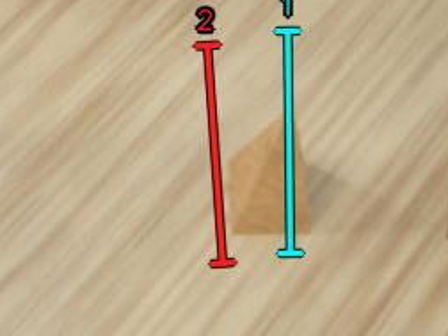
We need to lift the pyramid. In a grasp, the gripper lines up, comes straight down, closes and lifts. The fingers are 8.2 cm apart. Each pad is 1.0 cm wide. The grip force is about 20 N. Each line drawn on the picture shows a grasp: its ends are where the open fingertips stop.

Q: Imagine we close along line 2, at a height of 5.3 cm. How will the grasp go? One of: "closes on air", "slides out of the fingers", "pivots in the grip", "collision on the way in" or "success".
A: closes on air
